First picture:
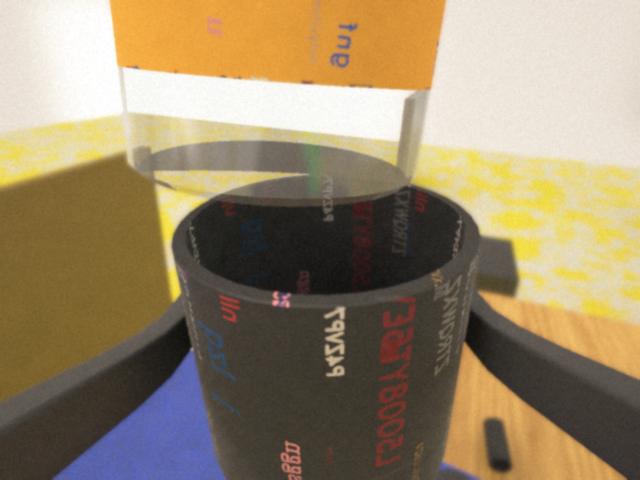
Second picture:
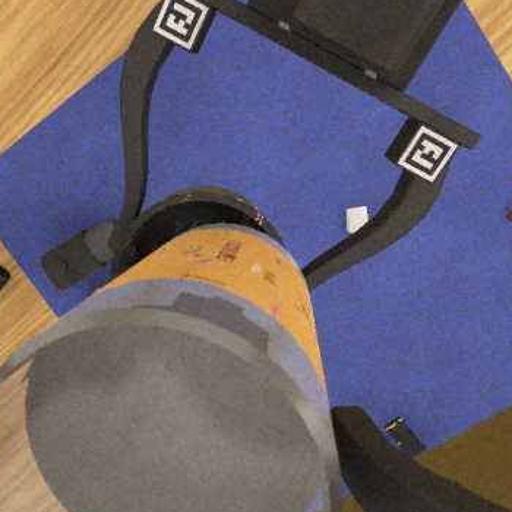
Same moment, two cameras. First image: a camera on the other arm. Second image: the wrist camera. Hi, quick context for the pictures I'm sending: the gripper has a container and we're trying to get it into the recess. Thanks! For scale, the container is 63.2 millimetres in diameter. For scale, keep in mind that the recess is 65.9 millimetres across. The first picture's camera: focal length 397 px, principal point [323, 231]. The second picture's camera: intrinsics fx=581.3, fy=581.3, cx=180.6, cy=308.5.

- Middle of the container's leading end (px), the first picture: [278, 164]
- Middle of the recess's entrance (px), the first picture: [325, 217]
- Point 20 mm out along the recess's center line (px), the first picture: [323, 136]
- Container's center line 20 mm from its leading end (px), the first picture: [281, 71]
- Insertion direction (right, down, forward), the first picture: [0.02, 0.90, 0.43]
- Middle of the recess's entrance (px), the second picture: [200, 285]
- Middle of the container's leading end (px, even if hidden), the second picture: [223, 308]
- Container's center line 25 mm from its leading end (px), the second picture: [215, 326]
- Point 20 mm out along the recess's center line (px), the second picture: [198, 297]
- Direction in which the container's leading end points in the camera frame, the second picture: [0.17, -0.24, 0.95]
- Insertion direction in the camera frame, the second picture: [0.06, -0.24, 0.97]
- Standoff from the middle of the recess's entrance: 13.6 mm
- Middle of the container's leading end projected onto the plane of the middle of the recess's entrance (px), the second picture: [222, 299]
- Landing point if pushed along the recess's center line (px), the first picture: [282, 217]
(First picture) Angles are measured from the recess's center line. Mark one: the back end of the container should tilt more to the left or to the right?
left
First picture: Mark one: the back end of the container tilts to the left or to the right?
right
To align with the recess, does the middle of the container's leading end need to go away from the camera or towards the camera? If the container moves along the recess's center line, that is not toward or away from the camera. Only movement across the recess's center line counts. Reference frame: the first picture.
Towards
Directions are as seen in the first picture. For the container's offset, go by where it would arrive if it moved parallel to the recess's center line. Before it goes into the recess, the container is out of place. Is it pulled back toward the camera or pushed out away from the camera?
Pushed out
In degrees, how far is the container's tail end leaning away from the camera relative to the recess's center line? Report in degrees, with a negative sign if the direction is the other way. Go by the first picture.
3
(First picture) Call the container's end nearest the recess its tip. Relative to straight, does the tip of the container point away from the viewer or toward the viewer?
toward
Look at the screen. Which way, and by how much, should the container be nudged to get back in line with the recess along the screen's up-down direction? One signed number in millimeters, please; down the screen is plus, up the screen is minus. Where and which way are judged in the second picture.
-5.5 mm
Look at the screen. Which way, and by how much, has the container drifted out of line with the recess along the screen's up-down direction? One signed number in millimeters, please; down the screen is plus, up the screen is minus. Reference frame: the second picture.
+5.5 mm
